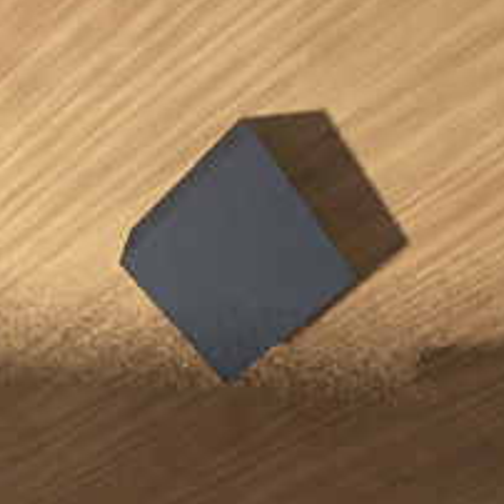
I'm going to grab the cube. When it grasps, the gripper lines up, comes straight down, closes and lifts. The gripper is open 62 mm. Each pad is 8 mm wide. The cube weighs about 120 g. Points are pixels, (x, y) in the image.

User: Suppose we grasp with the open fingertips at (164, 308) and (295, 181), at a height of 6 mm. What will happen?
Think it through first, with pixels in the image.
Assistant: Way in: clear.
The fingers overlap it by 46 mm from their tips.
Width at the pads: 51 mm
Once gripped, the pads press on it head-on.
Weight: about 120 g
Center of mass: (233, 252), 1 mm horizontally from the middle of where it's gripped
The pads can hold that.
Answer: It's held firmly, and lifts cleanly.
